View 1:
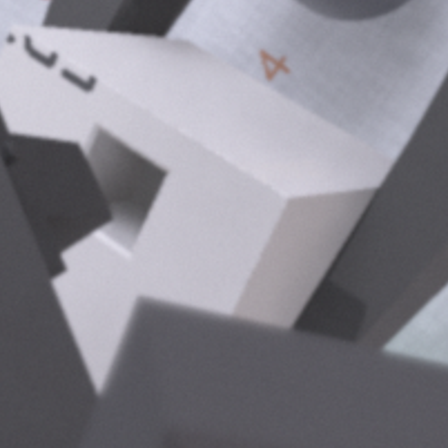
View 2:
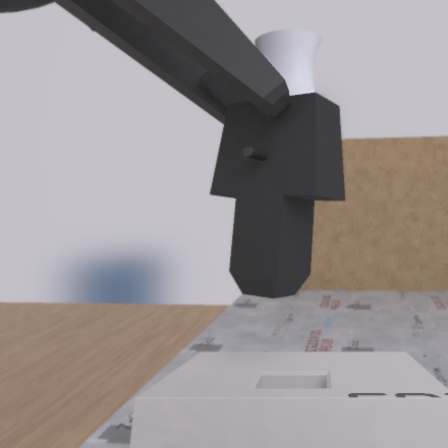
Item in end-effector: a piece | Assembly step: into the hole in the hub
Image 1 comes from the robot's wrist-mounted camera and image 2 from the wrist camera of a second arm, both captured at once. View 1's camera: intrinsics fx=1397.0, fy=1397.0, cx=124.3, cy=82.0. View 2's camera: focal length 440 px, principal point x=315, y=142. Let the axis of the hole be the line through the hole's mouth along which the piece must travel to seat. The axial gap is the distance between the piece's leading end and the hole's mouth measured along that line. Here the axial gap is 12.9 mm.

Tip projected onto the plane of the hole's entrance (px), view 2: x=266, y=380
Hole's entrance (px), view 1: x=112, y=190
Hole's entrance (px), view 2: x=292, y=378
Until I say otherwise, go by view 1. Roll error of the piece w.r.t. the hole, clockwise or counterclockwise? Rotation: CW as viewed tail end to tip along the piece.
Clockwise
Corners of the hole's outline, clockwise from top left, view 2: x=261, y=371, x=326, y=371, x=328, y=387, x=253, y=387
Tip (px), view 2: x=269, y=294
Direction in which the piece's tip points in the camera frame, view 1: [0.54, 0.12, 0.83]
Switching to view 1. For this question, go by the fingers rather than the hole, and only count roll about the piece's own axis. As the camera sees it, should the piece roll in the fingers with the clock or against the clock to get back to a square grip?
against the clock
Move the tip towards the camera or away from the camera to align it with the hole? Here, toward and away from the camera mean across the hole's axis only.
Away
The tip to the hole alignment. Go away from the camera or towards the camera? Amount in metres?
Away, 0.0040 m
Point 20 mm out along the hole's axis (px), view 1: x=13, y=198
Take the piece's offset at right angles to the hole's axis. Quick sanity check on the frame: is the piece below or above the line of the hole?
Below
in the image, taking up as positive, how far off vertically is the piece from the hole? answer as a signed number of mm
-1.3 mm
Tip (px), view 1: x=81, y=204
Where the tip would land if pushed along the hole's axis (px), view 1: x=141, y=198
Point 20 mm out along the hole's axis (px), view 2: x=294, y=250
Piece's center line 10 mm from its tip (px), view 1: x=28, y=199
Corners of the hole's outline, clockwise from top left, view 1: x=96, y=128, x=165, y=173, x=128, y=253, x=61, y=206
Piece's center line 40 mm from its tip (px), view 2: x=285, y=68
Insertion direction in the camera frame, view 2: [0.00, 0.96, -0.28]
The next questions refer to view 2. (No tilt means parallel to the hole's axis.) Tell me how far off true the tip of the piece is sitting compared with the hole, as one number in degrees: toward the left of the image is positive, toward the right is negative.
3°
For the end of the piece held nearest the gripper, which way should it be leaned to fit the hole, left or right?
left
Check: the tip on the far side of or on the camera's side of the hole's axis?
Camera's side
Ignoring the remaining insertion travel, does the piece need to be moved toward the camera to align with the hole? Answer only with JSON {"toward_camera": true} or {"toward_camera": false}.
{"toward_camera": false}
